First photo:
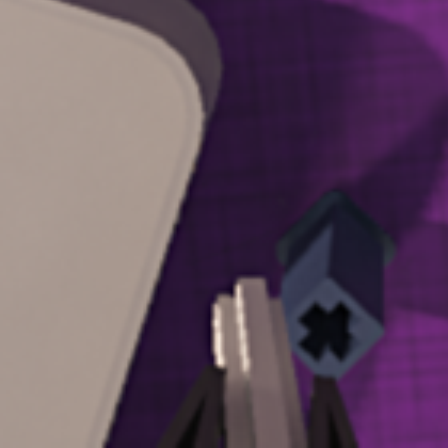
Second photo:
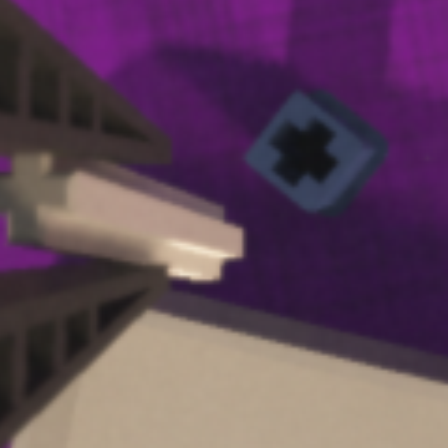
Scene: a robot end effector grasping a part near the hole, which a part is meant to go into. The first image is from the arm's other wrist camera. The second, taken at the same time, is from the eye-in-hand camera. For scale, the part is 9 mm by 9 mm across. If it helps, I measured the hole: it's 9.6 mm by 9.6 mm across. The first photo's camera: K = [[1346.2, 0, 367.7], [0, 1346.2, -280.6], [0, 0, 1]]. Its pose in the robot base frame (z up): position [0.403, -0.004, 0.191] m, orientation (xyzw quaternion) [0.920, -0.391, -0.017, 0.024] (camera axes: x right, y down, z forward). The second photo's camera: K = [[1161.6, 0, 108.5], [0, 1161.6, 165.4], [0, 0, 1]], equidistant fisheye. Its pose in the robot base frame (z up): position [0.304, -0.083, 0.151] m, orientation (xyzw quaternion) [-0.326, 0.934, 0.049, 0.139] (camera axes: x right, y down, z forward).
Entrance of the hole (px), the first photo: [329, 331]
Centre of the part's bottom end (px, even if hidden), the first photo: [247, 308]
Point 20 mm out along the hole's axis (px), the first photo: [323, 405]
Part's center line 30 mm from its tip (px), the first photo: [260, 414]
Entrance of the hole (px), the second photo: [303, 151]
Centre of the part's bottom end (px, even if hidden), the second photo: [209, 243]
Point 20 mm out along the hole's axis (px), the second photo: [282, 149]
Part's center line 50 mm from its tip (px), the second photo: [46, 197]
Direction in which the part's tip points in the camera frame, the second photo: [0.37, 0.14, 0.92]
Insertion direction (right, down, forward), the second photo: [0.29, 0.00, 0.96]
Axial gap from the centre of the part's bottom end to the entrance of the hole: 15.0 mm
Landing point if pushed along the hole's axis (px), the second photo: [232, 236]
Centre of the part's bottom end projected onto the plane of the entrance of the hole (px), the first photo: [257, 260]

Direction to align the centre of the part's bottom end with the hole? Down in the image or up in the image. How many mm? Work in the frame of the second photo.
Up, 11.9 mm

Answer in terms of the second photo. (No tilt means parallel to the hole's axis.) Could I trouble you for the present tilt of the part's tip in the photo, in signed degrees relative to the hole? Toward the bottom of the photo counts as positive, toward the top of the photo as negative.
+8°

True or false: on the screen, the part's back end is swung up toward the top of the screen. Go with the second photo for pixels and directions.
True

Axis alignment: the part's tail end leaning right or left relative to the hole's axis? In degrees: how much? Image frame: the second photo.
Left, 5 deg
